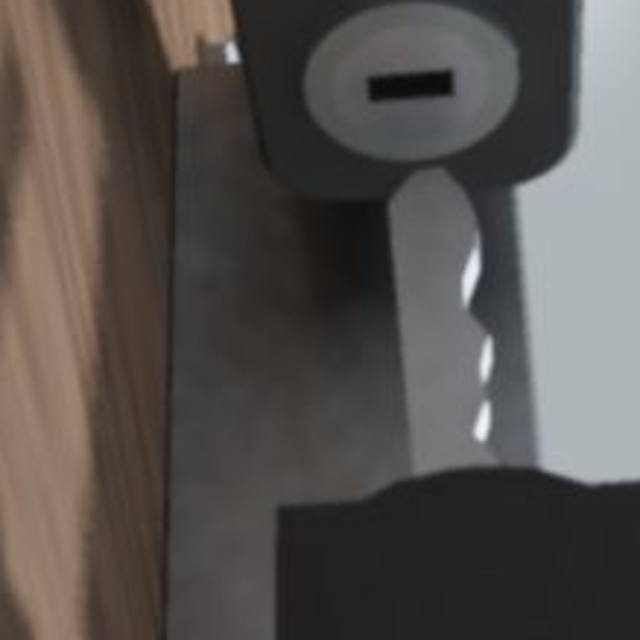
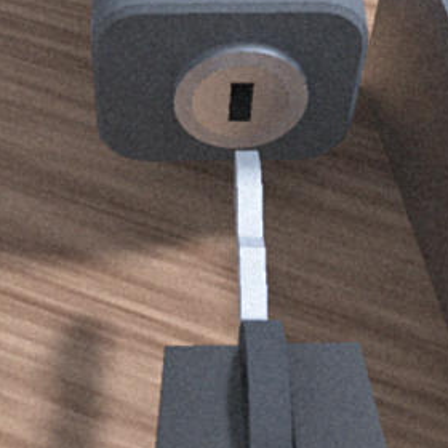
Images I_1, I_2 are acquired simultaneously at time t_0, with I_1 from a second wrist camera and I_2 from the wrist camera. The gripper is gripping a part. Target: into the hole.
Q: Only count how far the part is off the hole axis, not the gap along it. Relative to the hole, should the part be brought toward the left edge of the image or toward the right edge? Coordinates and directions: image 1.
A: It should be brought toward the left edge.
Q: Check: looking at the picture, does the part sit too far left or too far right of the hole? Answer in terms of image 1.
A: Too far right
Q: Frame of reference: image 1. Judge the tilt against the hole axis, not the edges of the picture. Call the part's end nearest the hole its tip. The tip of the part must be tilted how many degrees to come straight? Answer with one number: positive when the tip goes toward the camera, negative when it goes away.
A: +2°
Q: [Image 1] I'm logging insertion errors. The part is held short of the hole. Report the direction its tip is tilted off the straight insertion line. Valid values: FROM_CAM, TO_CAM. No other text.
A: FROM_CAM
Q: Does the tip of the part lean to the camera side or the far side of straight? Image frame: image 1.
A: It leans to the far side, by 2°.
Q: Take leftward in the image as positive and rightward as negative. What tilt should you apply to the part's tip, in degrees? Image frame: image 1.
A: -2°
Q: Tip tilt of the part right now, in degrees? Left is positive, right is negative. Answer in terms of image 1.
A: +2°
